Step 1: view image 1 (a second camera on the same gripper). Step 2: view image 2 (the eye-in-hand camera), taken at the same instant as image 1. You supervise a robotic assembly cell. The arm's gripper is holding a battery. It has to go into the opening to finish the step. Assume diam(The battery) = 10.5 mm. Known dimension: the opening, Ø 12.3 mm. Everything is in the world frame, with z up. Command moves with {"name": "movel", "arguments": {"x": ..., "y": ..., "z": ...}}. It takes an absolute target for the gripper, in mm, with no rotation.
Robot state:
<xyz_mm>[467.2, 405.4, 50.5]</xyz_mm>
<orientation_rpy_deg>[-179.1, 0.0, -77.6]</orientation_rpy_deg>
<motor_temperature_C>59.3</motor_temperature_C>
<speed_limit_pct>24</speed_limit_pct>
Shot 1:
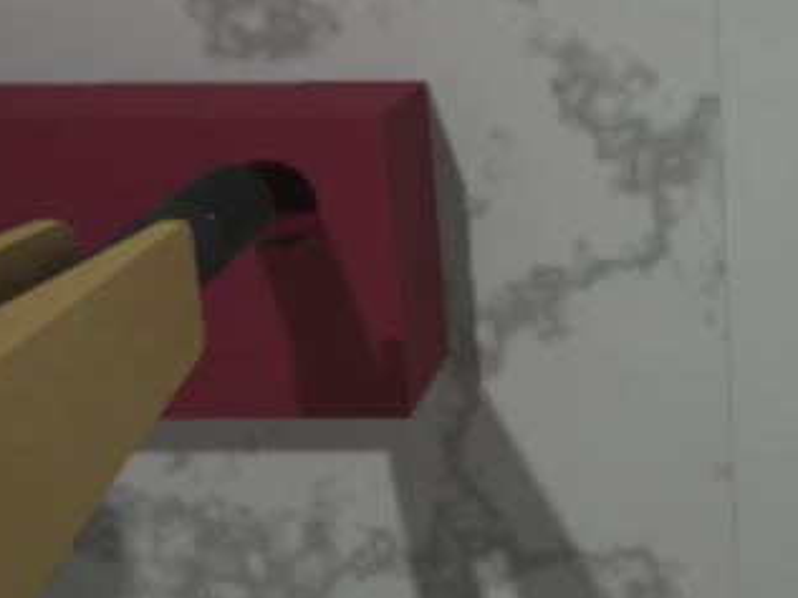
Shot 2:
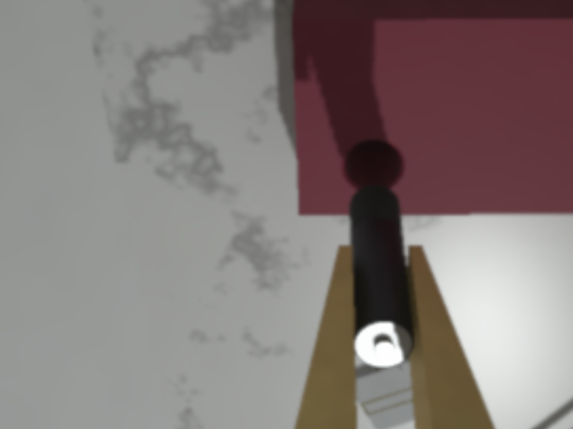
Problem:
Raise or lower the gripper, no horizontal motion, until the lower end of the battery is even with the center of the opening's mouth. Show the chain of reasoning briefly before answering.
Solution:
Now at [467.2, 405.4, 50.5]
Move by [0.0, 0.0, -9.2]
x: 467.2 + 0.0 = 467.2
y: 405.4 + 0.0 = 405.4
z: 50.5 - 9.2 = 41.3
So: {"name": "movel", "arguments": {"x": 467.2, "y": 405.4, "z": 41.3}}
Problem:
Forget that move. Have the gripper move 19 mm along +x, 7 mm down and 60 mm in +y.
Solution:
{"name": "movel", "arguments": {"x": 486.2, "y": 465.4, "z": 43.5}}
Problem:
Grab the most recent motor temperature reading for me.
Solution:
59.3 C
